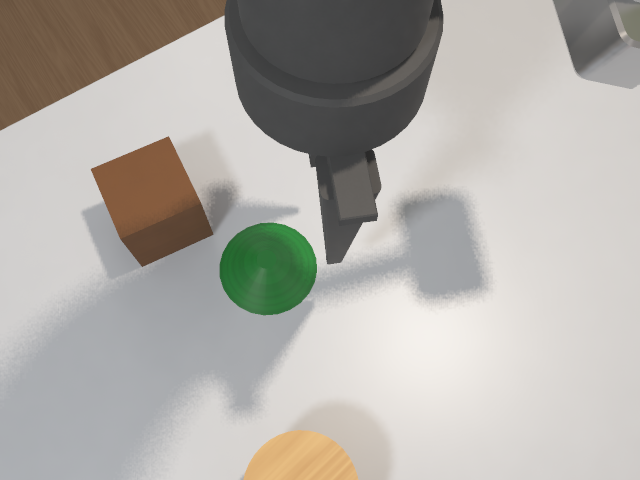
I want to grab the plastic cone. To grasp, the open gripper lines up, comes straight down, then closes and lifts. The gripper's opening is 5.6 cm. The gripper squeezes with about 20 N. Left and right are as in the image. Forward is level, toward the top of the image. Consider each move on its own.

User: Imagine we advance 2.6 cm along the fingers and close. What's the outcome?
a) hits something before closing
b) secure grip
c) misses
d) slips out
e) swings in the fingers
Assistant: c

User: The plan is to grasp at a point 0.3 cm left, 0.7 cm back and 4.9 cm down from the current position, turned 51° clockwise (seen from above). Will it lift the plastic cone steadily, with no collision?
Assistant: No.

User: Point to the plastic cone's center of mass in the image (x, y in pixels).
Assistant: [267, 265]

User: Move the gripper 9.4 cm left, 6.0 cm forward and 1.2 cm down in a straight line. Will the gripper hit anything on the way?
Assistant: Yes.
